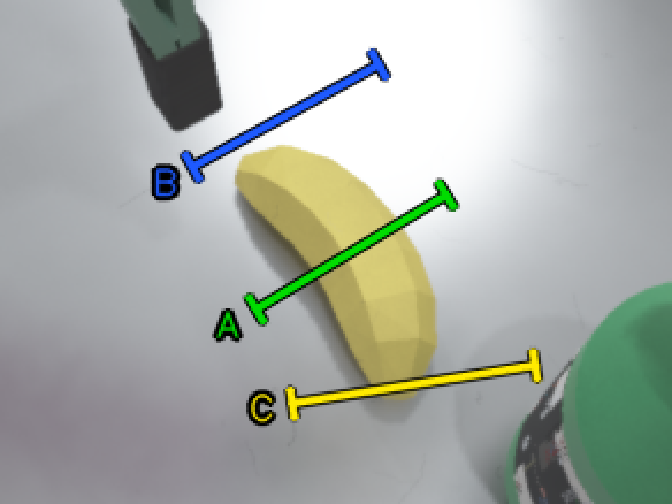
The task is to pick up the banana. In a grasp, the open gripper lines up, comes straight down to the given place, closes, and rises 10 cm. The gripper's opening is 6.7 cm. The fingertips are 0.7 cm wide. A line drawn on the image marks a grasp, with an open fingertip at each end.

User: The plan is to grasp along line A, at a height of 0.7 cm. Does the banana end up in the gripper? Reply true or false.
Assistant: true
